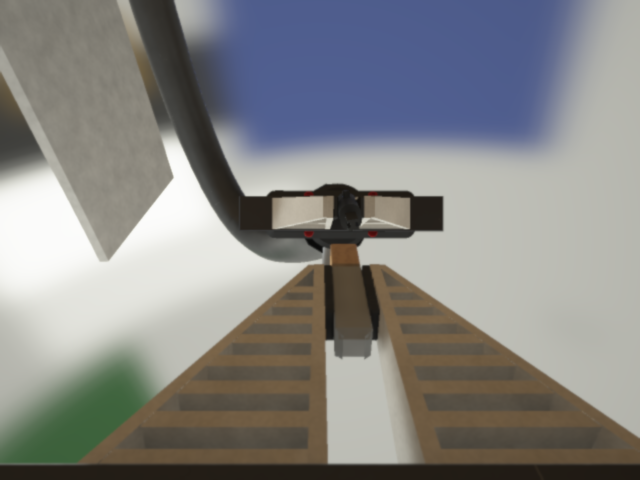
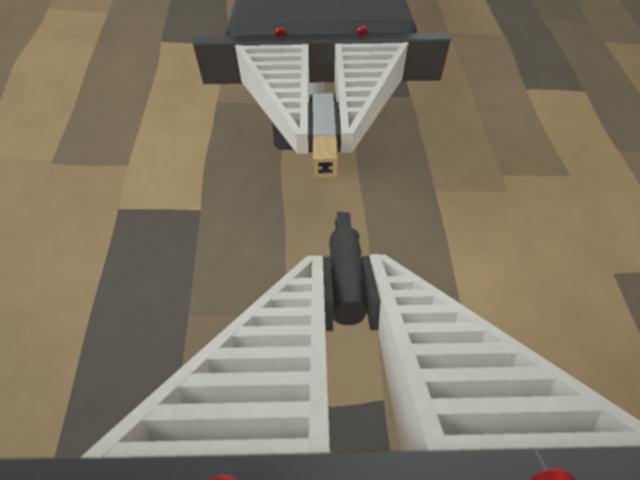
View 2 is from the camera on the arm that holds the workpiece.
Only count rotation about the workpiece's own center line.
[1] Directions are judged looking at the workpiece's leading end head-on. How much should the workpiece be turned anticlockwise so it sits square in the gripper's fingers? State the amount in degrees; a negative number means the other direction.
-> -9
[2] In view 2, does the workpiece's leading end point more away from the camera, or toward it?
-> Away
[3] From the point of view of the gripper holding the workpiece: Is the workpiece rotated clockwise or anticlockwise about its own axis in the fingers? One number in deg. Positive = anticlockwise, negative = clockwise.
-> -9
